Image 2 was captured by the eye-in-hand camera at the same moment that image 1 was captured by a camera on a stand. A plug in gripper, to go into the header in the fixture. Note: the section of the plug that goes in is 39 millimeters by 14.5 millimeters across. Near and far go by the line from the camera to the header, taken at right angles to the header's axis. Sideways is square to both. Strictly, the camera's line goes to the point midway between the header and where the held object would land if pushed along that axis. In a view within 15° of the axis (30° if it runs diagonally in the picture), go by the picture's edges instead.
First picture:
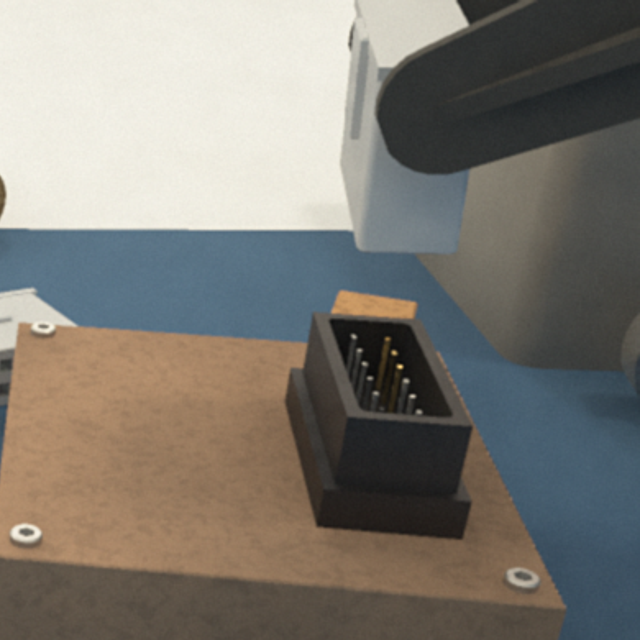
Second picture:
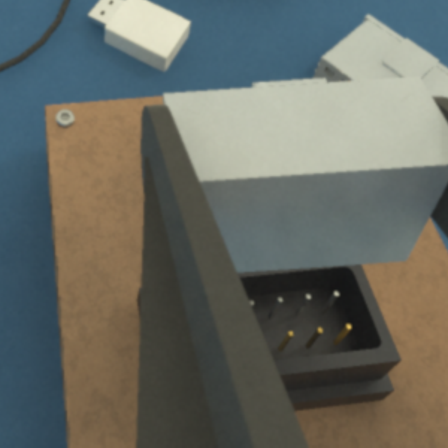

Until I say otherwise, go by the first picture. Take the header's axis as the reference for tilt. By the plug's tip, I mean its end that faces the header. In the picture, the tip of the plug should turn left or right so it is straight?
left
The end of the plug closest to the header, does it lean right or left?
It leans right.
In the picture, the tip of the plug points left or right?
right
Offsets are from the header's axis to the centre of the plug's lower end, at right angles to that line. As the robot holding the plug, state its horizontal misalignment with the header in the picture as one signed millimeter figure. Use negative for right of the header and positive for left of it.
+3.8 mm
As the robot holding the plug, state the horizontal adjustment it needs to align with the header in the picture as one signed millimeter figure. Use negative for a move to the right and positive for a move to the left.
-3.8 mm
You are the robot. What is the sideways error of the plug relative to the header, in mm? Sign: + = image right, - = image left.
-3.8 mm
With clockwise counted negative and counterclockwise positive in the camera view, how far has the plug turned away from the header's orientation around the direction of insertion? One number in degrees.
-3°
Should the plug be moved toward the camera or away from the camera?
away from the camera
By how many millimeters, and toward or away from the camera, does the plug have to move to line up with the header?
4.4 mm away from the camera.
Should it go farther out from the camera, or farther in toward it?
Farther out from the camera, 4.4 mm.
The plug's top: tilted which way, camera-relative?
Toward the camera.
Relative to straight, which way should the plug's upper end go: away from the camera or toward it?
Its upper end should go away from the camera.
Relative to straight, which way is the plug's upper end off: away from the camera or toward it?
Its upper end is off toward the camera.
